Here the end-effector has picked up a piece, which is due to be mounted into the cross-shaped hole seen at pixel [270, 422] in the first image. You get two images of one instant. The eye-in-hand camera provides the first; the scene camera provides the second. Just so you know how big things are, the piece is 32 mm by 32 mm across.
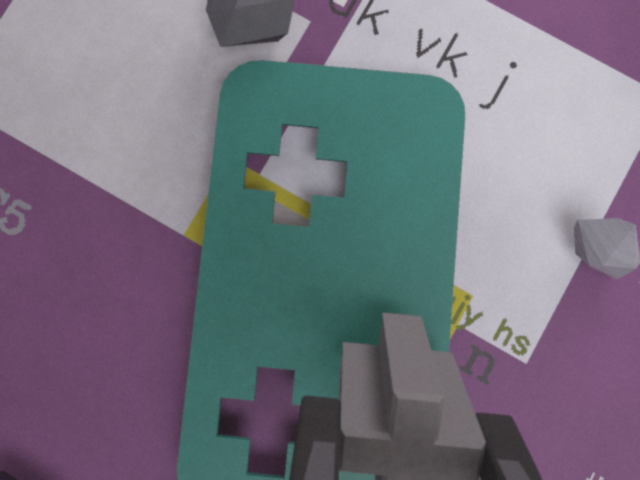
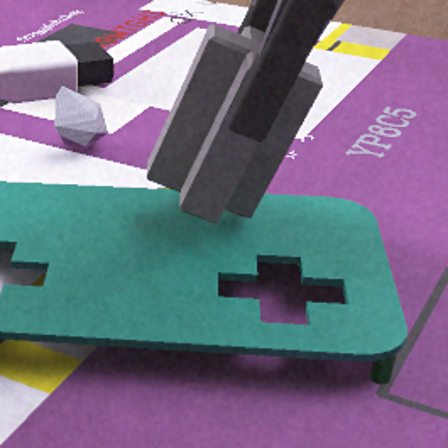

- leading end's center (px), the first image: x=395, y=362
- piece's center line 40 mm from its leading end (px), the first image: x=408, y=448
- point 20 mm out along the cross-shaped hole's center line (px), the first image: x=263, y=440
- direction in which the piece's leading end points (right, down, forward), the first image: [0.04, -0.25, 0.97]
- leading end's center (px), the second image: x=197, y=192
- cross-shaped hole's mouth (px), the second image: x=281, y=287
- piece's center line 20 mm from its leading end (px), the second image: x=227, y=131
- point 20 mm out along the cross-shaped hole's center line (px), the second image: x=291, y=219
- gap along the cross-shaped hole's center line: 8.3 mm
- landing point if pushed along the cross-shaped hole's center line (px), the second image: x=195, y=217
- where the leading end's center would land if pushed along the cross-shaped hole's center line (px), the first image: x=391, y=358
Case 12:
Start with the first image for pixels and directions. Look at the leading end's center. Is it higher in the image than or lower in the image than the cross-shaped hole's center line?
higher
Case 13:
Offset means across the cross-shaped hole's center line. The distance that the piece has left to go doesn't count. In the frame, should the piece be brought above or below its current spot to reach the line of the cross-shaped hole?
Below
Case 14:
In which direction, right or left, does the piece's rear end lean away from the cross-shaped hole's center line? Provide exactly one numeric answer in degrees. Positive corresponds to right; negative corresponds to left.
-2.1
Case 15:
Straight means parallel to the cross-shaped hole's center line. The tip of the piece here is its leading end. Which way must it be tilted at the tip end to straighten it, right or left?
left
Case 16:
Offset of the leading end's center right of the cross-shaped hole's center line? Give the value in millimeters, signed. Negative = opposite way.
37.7
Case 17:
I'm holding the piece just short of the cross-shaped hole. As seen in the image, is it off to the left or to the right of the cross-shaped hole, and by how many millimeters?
To the right, 37.7 mm
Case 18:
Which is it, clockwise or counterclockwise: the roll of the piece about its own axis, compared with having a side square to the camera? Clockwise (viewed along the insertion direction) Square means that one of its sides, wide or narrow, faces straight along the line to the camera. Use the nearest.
clockwise
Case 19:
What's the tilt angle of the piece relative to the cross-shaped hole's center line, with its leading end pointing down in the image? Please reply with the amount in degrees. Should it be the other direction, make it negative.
-20.0
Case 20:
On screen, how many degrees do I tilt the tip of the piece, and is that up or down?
20.0°, down
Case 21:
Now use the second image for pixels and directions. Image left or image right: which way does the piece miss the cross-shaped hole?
Image left
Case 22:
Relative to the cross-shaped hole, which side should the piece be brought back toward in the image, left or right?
Right
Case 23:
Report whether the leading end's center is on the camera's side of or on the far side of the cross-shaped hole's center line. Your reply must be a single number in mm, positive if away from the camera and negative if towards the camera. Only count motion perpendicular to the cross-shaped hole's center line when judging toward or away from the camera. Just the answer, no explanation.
34.0
